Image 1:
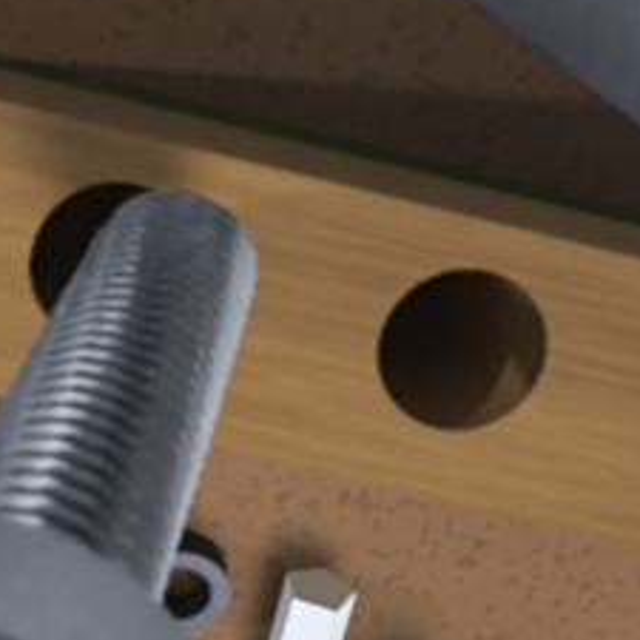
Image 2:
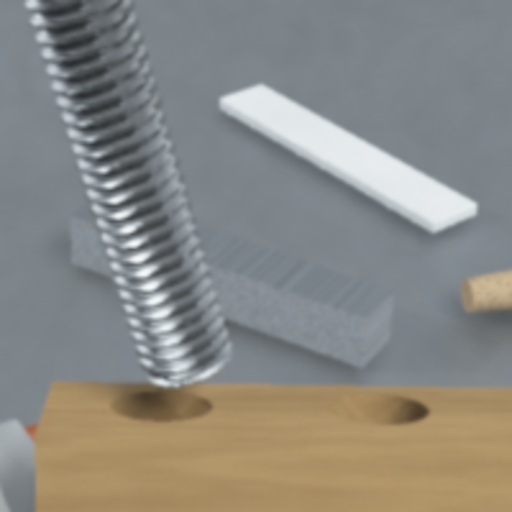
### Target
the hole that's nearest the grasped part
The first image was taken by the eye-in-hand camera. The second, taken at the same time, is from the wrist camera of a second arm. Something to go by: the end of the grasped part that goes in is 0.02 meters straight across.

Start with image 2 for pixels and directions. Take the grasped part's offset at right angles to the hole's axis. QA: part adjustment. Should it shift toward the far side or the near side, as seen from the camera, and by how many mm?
Near side, 3 mm

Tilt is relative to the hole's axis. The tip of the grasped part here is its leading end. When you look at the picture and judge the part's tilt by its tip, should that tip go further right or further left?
The tip should go further left.

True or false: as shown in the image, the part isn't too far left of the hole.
True

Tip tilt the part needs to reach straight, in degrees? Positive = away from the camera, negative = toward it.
-14°
